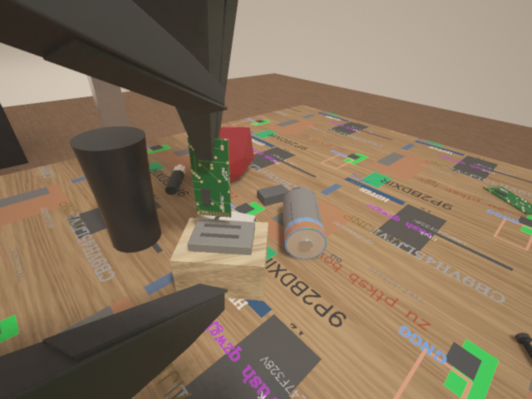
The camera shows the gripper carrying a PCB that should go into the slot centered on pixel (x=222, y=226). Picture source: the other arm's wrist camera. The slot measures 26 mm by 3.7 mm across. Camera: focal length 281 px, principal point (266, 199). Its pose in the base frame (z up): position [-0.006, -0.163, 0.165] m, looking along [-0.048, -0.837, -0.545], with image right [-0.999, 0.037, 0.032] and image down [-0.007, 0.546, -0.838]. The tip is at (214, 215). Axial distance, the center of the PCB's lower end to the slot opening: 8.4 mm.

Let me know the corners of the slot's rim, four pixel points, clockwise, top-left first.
(204, 223), (241, 225), (240, 228), (203, 226)
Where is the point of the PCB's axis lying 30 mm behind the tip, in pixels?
(211, 177)
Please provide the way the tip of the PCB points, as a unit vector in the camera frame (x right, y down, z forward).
[-0.03, 0.84, 0.54]
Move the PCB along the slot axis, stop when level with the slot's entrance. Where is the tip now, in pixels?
(215, 225)
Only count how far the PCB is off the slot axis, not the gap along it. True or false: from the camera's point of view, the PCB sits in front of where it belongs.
False
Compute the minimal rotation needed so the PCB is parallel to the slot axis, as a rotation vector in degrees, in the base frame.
[0, 0, 0]
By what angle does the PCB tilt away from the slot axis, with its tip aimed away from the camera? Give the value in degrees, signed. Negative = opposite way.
0
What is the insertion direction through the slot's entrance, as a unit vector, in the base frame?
[0.00, 0.00, -1.00]
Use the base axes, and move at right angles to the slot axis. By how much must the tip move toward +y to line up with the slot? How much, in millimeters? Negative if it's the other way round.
+1
